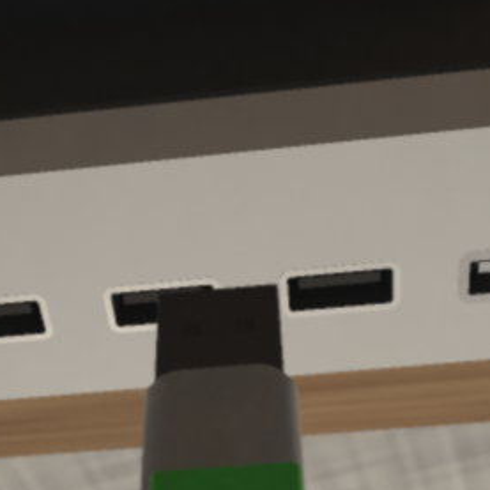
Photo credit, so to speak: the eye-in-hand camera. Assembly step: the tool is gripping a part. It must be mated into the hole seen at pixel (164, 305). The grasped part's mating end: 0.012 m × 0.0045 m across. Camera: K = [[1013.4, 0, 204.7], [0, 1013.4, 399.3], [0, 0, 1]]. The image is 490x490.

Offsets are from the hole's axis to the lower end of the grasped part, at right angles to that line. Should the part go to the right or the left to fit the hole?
It should go to the left.
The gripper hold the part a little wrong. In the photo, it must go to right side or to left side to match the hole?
Left side
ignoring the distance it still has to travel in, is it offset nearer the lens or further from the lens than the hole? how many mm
nearer the lens, 11.3 mm
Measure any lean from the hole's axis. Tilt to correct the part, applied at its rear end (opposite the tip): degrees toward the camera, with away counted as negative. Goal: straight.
10°
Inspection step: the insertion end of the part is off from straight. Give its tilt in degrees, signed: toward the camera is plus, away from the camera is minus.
10°
